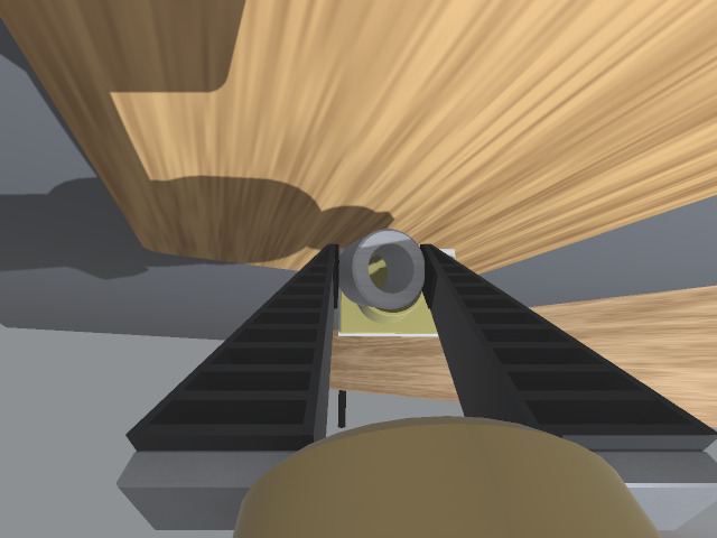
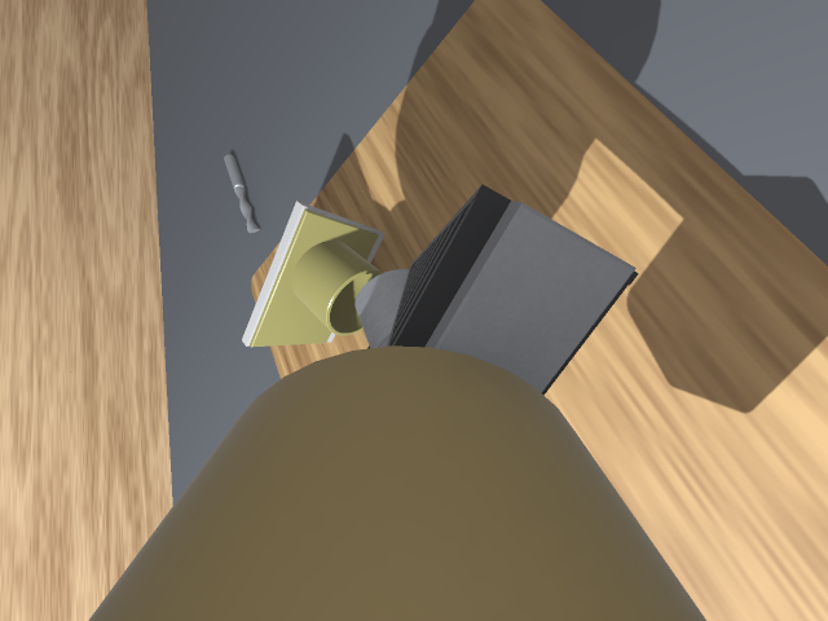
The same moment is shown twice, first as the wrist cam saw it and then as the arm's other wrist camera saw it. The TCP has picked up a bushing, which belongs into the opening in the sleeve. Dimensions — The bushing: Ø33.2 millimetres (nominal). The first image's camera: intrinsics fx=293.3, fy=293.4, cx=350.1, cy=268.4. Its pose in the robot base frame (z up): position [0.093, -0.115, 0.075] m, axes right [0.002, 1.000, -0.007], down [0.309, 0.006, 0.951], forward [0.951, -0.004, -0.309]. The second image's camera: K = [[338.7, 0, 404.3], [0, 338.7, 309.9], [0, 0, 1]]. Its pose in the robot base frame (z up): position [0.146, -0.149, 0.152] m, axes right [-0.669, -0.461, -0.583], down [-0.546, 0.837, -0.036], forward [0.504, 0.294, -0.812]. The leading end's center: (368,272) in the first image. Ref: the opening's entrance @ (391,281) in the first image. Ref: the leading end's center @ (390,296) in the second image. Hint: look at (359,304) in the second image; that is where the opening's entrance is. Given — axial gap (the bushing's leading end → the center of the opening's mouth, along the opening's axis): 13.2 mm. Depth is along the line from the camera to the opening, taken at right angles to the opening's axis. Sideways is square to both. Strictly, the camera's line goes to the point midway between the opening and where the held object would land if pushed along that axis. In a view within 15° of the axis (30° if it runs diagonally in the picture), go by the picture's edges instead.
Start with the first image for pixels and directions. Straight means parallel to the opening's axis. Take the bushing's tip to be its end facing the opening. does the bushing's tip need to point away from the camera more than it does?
no
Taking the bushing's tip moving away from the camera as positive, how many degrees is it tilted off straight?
7°
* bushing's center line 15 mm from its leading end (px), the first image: (380,270)
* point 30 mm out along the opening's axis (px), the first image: (400,262)
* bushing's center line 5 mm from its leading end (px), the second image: (394,304)
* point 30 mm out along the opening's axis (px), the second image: (401,341)
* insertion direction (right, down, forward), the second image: [-0.67, -0.55, 0.50]
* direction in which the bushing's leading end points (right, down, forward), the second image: [-0.35, -0.75, 0.56]
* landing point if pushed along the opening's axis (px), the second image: (372,281)
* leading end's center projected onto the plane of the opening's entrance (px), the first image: (367,279)
